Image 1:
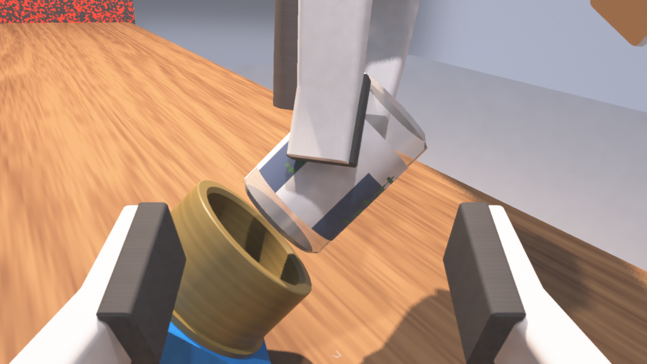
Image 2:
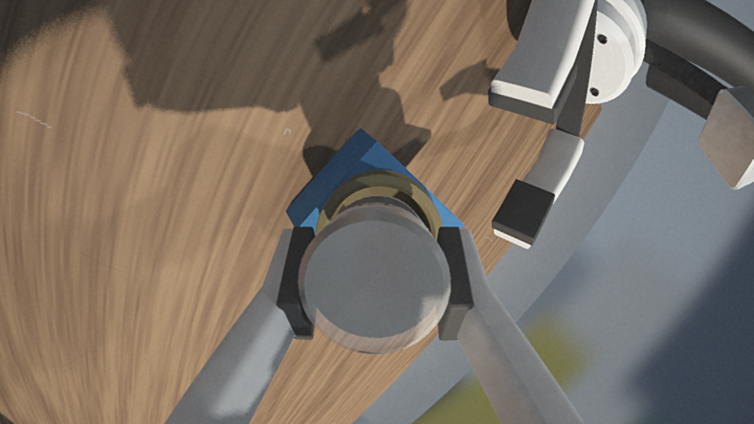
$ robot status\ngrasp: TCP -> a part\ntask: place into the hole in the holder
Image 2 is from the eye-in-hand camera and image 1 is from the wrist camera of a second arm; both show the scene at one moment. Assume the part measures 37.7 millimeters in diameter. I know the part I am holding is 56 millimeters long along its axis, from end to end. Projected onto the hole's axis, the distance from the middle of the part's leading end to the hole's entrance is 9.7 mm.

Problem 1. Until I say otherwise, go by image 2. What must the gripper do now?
It's lined up and straight, so push it straight in.
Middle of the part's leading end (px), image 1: [279, 218]
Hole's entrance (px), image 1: [258, 234]
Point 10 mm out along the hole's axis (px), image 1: [277, 215]
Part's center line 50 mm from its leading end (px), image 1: [380, 119]
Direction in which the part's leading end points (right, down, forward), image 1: [-0.71, 0.70, 0.09]
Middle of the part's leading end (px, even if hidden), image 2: [377, 241]
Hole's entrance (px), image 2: [379, 239]
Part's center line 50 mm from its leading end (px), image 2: [374, 282]
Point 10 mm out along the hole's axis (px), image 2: [379, 244]
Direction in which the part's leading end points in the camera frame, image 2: [0.00, -0.13, 0.99]
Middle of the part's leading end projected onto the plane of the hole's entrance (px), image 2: [378, 237]
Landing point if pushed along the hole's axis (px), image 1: [260, 236]
